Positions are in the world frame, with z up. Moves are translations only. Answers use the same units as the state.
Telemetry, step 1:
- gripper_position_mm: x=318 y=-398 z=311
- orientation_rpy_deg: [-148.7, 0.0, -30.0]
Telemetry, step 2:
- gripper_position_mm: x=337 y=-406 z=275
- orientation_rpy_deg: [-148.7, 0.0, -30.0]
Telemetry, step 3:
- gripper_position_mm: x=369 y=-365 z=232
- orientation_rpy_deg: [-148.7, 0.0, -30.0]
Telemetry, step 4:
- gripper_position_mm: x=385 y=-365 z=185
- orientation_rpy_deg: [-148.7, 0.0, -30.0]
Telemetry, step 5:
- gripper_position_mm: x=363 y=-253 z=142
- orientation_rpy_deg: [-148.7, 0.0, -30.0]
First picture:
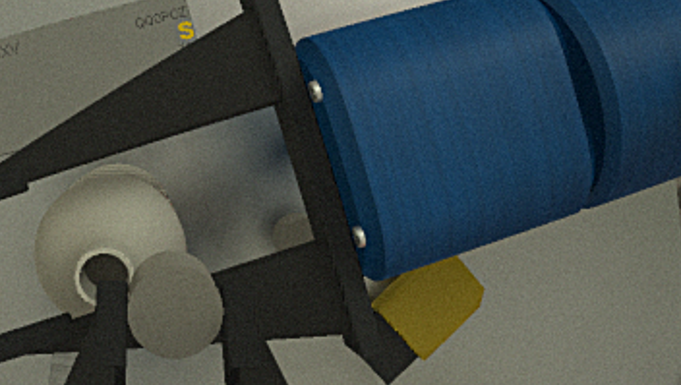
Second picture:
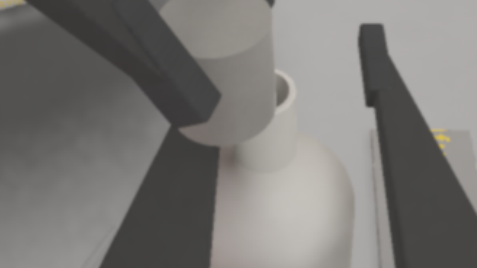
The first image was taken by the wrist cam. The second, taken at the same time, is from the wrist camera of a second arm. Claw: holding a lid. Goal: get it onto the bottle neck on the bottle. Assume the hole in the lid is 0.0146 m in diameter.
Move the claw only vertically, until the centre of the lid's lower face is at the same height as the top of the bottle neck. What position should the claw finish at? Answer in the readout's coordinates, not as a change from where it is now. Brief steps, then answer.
Now at x=363 y=-253 z=142
Move by x=0 y=0 z=-10
x: 363 + 0 = 363
y: -253 + 0 = -253
z: 142 - 10 = 132
Final answer: x=363 y=-253 z=132
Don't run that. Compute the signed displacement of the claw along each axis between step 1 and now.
x=45 y=145 z=-169
